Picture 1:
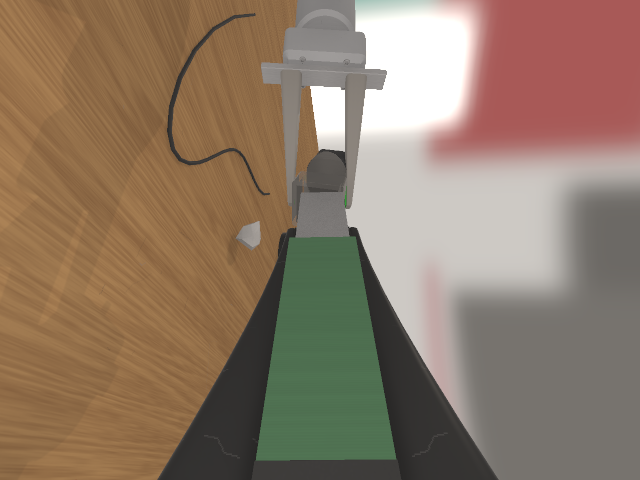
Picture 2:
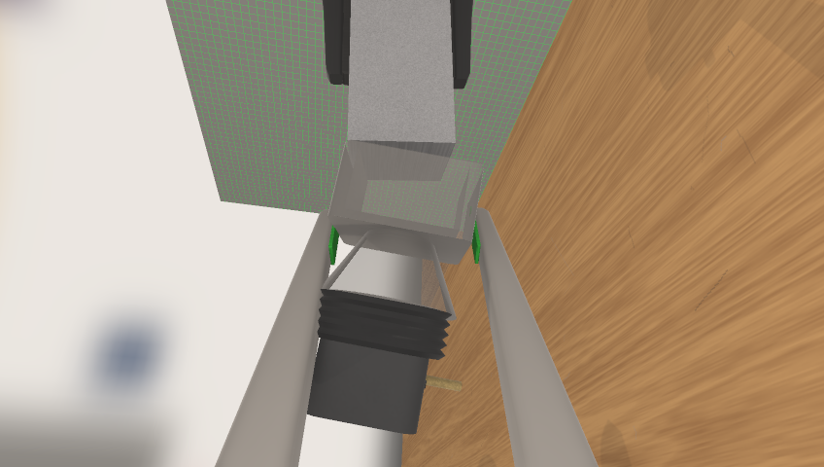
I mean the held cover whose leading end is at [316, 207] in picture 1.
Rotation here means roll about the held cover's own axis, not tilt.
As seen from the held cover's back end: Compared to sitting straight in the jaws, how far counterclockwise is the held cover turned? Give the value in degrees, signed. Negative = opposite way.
0
